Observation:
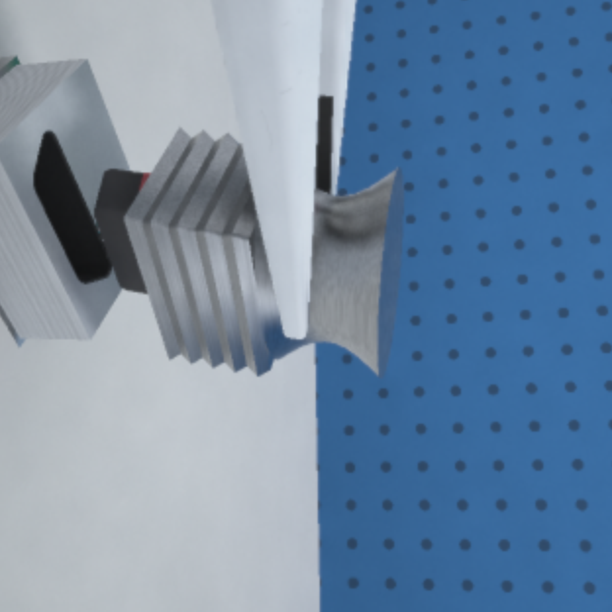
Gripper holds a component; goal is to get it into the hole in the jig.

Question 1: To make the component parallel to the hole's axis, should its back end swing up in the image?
yes
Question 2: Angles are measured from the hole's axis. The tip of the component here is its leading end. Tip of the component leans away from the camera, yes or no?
No
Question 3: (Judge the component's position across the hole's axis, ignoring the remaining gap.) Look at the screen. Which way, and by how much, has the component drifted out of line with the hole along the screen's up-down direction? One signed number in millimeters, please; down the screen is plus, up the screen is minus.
+4.9 mm
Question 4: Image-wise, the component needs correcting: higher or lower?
Higher
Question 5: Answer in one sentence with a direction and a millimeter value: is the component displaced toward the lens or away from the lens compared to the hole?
It is displaced 3.6 mm away from the lens.
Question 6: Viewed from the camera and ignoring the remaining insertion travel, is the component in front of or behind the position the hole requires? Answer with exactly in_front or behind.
behind
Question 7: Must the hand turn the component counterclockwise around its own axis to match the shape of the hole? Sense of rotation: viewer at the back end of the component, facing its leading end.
no
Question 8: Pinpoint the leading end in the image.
x=115, y=239
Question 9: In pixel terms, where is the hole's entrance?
x=71, y=218
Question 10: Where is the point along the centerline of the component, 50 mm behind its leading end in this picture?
x=328, y=272
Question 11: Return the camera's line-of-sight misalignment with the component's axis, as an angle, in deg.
63°
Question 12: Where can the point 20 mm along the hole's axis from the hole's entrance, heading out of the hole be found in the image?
x=150, y=216
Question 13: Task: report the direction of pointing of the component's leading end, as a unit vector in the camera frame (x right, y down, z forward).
[-0.97, -0.15, 0.21]
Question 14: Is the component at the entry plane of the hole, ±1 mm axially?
no
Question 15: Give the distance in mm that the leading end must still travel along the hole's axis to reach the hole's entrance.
8.9 mm
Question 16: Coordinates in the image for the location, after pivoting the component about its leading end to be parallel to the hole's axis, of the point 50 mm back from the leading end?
x=327, y=236
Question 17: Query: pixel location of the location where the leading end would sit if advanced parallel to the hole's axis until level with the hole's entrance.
x=81, y=239
